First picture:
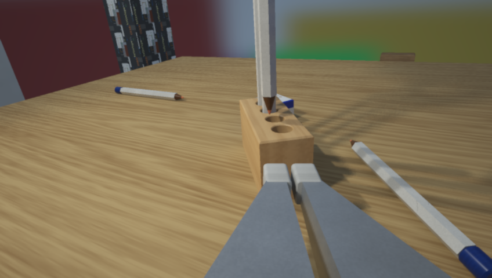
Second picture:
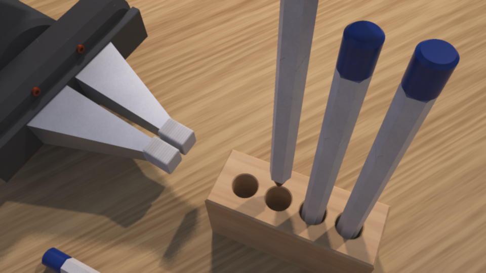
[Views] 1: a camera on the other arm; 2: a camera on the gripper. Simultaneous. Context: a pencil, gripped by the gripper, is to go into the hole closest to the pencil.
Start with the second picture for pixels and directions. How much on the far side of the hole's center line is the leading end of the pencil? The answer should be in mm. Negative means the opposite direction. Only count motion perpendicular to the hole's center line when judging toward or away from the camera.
4
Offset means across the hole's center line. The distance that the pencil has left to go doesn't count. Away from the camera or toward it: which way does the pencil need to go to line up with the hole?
toward
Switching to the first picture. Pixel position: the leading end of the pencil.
[269, 114]
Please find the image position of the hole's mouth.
[275, 118]
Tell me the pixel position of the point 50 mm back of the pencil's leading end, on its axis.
[266, 30]
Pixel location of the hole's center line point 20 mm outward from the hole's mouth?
[274, 88]
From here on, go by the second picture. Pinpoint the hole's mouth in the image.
[278, 198]
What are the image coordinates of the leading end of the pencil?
[278, 186]
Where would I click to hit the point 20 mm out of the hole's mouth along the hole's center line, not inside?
[280, 178]
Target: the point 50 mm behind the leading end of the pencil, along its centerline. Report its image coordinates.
[285, 125]
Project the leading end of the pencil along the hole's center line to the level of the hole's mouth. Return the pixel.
[278, 190]
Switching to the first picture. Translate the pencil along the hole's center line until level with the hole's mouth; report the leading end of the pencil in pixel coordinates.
[269, 120]
